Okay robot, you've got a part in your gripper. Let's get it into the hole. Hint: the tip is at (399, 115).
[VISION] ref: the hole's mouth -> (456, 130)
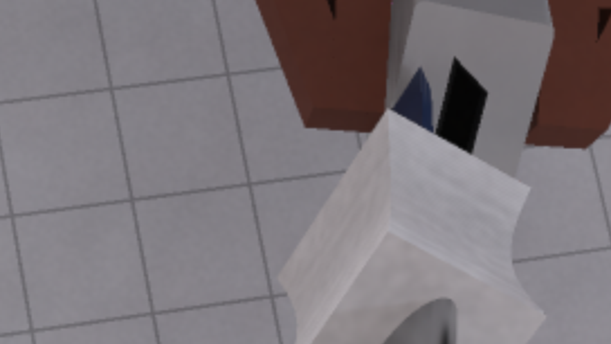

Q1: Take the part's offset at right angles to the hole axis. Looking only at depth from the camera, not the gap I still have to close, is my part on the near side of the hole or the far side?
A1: It's on the near side.
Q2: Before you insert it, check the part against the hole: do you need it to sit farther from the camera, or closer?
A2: Farther
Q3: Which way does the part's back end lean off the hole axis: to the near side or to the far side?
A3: far side
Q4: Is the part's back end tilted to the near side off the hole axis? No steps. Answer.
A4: no
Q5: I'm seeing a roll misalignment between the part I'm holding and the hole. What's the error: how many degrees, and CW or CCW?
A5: 19° CW
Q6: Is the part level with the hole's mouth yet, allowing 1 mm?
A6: yes
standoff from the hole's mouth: 0.2 mm
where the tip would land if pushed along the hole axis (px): (399, 113)
